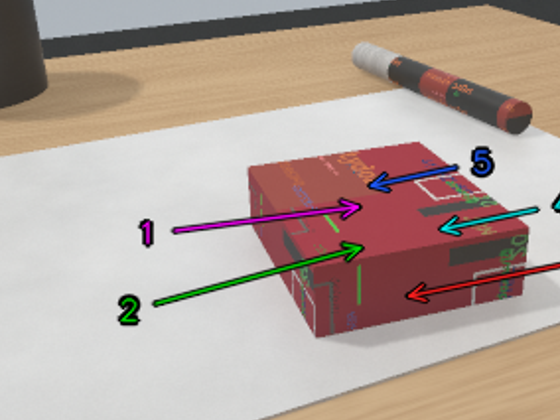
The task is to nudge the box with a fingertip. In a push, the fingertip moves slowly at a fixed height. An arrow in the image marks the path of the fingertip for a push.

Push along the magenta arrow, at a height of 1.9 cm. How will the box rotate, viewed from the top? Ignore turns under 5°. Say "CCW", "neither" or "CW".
neither
